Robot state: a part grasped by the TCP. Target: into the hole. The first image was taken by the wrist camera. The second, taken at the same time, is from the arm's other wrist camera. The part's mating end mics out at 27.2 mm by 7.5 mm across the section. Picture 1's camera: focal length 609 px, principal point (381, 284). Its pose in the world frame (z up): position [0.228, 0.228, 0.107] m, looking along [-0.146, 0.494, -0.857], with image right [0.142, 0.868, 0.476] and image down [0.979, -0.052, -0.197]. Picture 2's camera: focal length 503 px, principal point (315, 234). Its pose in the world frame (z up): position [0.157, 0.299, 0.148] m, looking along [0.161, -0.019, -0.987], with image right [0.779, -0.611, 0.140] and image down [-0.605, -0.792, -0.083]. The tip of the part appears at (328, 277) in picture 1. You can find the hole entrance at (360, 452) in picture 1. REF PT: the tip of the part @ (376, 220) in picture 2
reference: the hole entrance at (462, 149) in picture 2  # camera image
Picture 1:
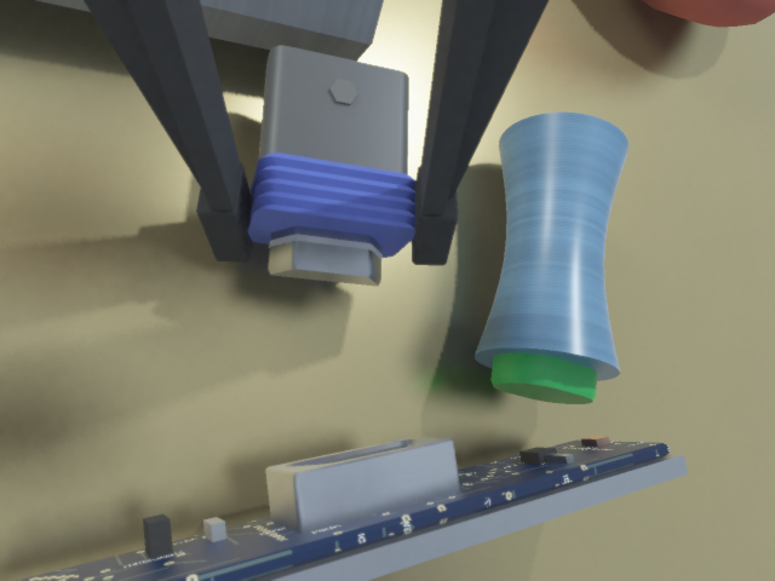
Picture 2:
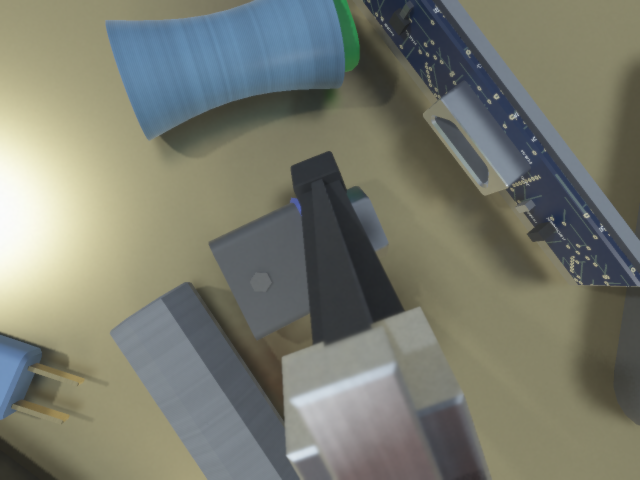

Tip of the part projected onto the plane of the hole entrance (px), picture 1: (352, 452)
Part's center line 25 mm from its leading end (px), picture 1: (333, 177)
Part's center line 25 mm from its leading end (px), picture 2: (311, 252)
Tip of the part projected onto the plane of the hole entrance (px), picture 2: (460, 153)
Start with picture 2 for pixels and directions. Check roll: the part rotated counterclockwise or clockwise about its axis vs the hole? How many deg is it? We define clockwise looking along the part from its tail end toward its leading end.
11 deg clockwise
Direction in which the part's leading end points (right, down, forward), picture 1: [-0.02, 0.96, -0.27]
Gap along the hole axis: 39.7 mm
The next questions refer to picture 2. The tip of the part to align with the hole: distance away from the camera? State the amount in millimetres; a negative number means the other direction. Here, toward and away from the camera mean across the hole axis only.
-2.9
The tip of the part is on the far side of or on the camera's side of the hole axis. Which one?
Far side
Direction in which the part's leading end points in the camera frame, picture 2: [0.89, -0.44, 0.14]
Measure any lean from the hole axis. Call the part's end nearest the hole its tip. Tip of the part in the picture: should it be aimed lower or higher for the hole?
higher
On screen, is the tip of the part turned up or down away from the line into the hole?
down
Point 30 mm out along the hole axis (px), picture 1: (342, 316)
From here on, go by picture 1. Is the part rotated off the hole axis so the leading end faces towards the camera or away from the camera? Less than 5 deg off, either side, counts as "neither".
Towards
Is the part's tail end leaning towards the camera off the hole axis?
No
